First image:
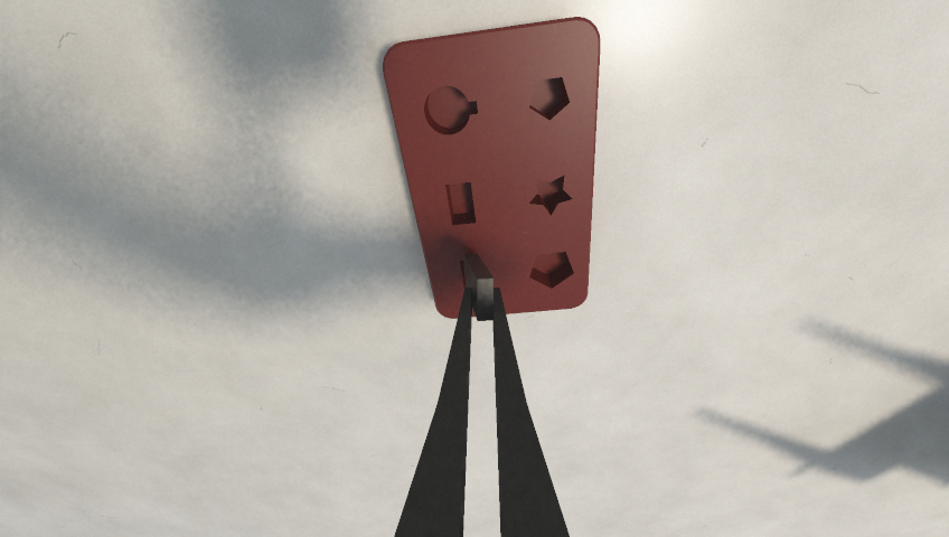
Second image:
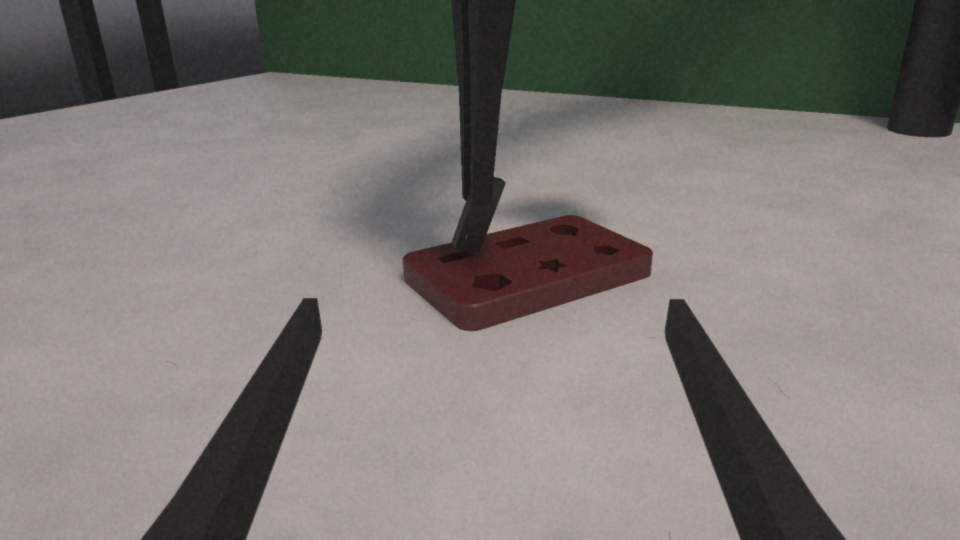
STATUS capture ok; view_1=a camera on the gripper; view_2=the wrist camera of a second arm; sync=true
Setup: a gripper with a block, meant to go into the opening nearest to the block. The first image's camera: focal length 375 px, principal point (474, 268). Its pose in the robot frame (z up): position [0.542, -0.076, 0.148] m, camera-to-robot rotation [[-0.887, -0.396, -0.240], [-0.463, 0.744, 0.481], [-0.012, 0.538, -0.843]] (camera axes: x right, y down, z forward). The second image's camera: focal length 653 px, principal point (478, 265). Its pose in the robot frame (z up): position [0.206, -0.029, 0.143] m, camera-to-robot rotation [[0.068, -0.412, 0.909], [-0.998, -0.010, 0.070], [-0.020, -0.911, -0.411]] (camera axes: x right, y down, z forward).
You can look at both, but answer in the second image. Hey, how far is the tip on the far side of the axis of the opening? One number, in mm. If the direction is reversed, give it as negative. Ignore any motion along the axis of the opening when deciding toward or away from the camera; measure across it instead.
+2.2

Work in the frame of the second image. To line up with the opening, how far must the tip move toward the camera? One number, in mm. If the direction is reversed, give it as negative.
+2.2

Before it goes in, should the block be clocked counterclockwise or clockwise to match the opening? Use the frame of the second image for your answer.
counterclockwise

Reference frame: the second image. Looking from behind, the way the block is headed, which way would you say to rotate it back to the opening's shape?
Counterclockwise.

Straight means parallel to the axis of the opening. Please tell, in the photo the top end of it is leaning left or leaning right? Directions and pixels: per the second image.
right

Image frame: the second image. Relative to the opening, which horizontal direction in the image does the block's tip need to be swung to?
Right

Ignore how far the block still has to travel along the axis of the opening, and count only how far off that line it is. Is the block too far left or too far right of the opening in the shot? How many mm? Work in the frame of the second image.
Right, 5.2 mm

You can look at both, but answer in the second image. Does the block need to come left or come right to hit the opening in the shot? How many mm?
Left, 5.2 mm
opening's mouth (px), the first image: (472, 276)
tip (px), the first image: (471, 270)
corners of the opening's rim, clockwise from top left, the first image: (459, 261), (479, 259), (483, 292), (465, 293)
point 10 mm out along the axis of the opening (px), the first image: (471, 290)
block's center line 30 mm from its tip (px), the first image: (481, 292)
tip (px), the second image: (465, 247)
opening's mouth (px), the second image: (455, 256)
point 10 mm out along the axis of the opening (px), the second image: (454, 238)
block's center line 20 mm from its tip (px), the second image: (478, 212)
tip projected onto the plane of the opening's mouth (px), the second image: (465, 254)
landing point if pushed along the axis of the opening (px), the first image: (471, 265)
